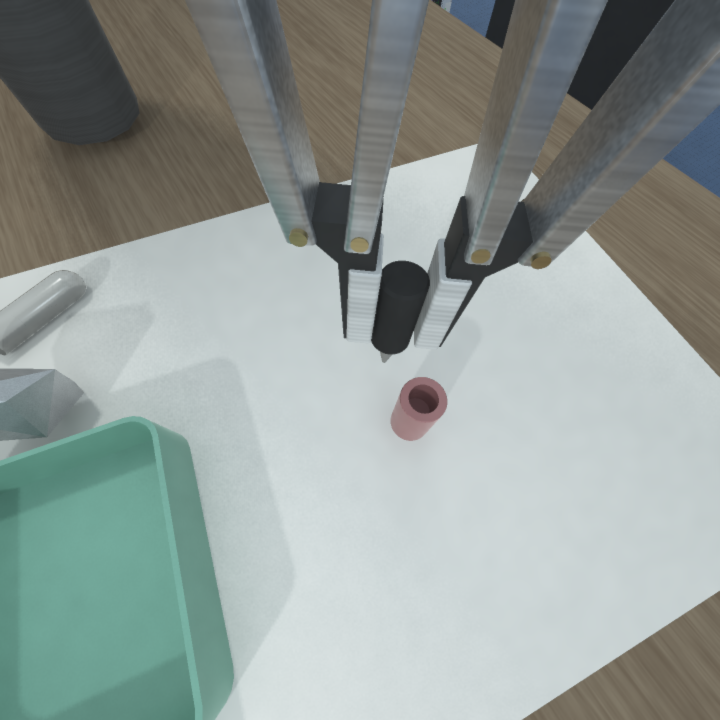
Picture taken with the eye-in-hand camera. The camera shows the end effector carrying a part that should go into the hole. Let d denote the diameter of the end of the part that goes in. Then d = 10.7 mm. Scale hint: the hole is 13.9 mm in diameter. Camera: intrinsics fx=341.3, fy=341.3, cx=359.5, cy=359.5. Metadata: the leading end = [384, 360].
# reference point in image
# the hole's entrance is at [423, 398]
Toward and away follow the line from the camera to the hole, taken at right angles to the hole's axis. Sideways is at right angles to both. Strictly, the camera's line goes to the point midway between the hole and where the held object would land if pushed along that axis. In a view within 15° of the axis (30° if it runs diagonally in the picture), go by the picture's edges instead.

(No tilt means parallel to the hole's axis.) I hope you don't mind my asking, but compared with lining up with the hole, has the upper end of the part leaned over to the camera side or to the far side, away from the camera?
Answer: Far side

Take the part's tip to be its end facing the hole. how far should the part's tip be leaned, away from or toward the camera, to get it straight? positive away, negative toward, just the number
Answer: +4°

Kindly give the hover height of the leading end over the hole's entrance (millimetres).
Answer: 1.8

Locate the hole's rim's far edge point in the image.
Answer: [428, 385]

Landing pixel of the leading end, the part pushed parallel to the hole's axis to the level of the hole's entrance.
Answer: [383, 362]

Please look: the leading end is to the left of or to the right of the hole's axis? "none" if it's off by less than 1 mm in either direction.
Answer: Left

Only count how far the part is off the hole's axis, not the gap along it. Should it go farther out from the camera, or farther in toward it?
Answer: Farther in toward the camera, 9.9 mm.

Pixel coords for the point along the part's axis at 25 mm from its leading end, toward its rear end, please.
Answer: [391, 332]

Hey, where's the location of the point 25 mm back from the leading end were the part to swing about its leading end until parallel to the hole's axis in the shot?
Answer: [389, 335]

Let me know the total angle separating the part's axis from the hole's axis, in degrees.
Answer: 4
